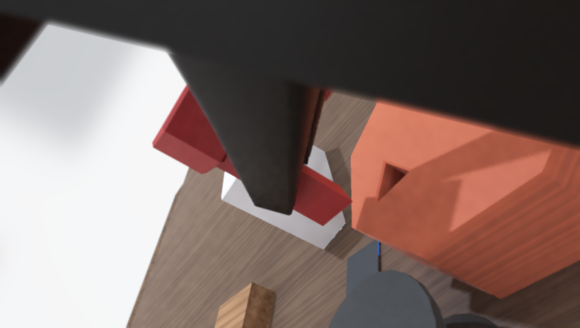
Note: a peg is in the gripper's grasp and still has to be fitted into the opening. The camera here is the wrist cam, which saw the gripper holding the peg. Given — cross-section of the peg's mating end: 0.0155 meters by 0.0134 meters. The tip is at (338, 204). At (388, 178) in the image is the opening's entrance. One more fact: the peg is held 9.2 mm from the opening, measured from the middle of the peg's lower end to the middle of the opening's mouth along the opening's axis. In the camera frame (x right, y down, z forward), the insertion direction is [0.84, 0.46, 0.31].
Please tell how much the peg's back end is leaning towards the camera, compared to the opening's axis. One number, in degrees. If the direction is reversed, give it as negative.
-1
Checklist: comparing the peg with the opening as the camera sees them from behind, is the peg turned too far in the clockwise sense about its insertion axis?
Yes
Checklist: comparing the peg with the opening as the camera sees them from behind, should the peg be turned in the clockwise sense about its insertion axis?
No
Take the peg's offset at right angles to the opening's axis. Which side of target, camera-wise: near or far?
Far.
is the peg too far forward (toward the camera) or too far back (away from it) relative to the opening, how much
too far back, 4.2 mm
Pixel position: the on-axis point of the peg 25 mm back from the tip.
(274, 167)
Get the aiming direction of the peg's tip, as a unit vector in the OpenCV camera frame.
[0.82, 0.49, 0.29]
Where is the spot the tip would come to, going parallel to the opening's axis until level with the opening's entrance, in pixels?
(360, 216)
